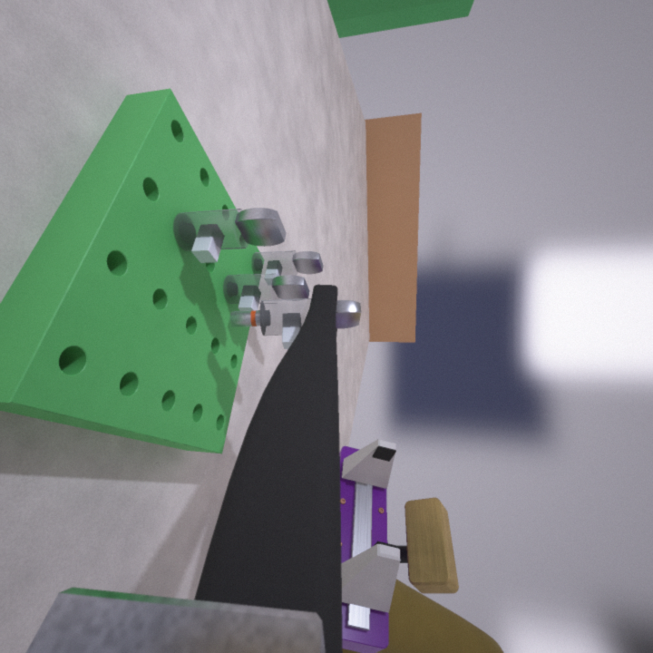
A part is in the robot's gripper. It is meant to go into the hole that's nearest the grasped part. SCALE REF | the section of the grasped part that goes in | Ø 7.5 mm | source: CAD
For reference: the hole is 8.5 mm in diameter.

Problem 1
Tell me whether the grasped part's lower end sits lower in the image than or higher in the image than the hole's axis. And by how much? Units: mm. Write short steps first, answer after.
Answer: Leading end at (232, 319), hole at (191, 325)
Gap along the axis ≈ 18.3 mm
Pushed straight in, it lands at (196, 319)
Its miss has a component of 6.4 px up in the image
Scale that way ≈ 2.12 px/mm
Offset = 6.4 / 2.12 = 3.0 mm
Answer: 3.0 mm higher
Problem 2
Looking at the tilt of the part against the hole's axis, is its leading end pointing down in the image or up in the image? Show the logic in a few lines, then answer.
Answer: Leading end at (232, 319)
50 mm back along its center line: (339, 315)
If it were straight, that would be at (337, 319)
The difference has a component of 4.9 px up in the image
At about 2.21 px/mm, that's 4.9 / 2.21 = 2.2 mm
Its tail end leans asin(2.2 / 50) = 3° that way, so its leading end points down in the image
Answer: down
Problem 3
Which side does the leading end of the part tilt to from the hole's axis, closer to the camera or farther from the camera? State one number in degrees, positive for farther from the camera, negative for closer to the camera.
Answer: -12
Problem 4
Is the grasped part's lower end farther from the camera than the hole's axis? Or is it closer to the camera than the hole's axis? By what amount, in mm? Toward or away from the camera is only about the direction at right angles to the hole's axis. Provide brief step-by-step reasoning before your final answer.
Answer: Leading end at (232, 319), hole at (191, 325)
Gap along the axis ≈ 18.3 mm
Pushed straight in, it lands at (196, 319)
Its miss has a component of 4.9 px farther from the camera
Scale that way ≈ 1.25 px/mm
Offset = 4.9 / 1.25 = 3.9 mm
Answer: 3.9 mm farther
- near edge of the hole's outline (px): (186, 325)
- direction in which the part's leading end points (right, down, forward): [-1.00, 0.04, -0.01]
